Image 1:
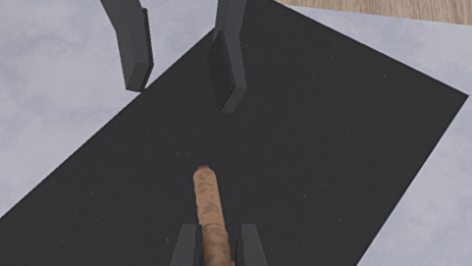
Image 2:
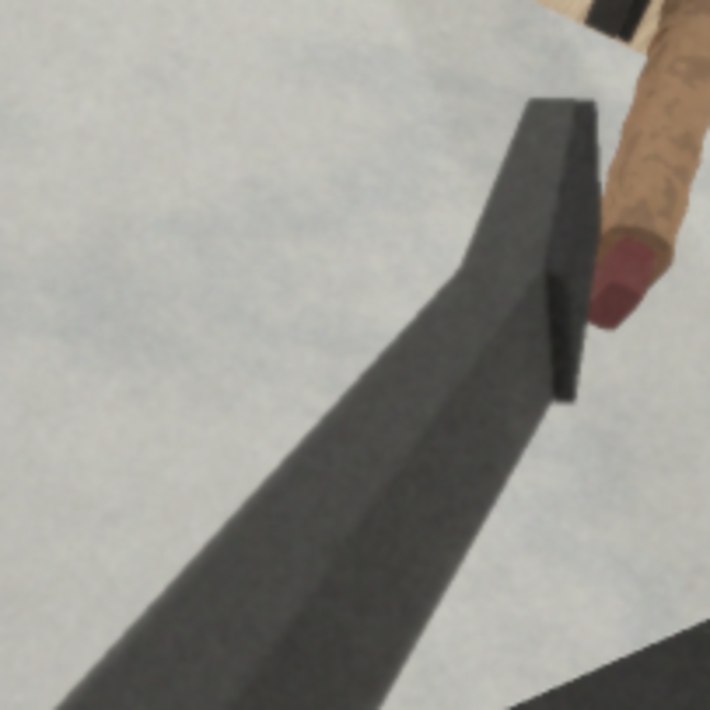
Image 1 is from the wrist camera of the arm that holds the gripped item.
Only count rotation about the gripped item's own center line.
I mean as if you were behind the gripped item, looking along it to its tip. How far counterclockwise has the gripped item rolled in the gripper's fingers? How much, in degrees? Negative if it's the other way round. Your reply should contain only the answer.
+10

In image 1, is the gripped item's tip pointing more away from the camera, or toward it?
away
